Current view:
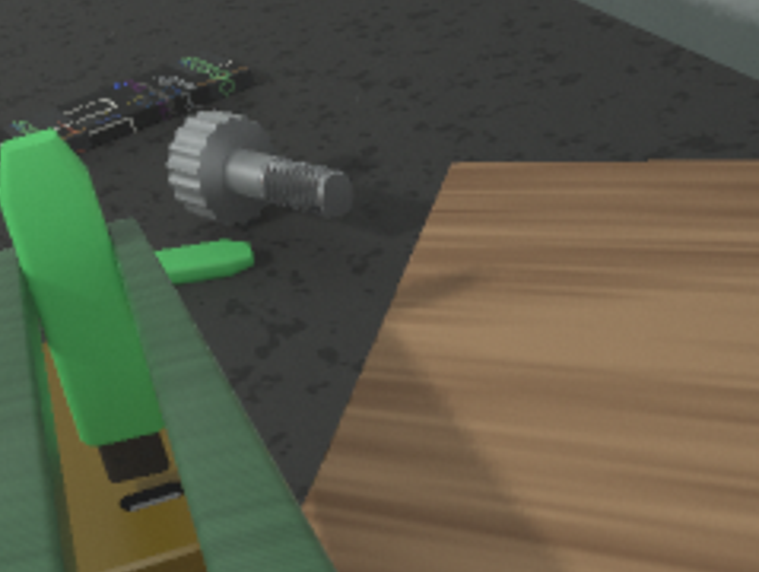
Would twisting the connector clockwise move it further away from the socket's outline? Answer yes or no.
Yes
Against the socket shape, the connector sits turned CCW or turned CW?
CW
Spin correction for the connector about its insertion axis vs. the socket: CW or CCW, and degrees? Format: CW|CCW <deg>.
CCW 7
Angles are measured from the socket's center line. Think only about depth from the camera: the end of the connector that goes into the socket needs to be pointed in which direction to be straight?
Toward the camera
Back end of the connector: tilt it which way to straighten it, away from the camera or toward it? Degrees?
Away from the camera, 5°
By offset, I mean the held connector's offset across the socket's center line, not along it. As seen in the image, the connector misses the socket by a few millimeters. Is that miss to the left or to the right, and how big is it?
To the left, 0.8 mm
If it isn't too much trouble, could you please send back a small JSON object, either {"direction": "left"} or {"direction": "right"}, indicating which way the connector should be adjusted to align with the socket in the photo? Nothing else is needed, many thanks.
{"direction": "right"}
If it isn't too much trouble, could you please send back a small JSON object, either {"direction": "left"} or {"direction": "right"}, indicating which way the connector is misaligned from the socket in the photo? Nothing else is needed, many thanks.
{"direction": "left"}
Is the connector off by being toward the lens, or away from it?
Away from the lens, 1.9 mm.
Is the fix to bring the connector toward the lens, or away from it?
Toward the lens, 1.9 mm.
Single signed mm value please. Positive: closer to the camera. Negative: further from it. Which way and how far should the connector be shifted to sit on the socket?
1.9
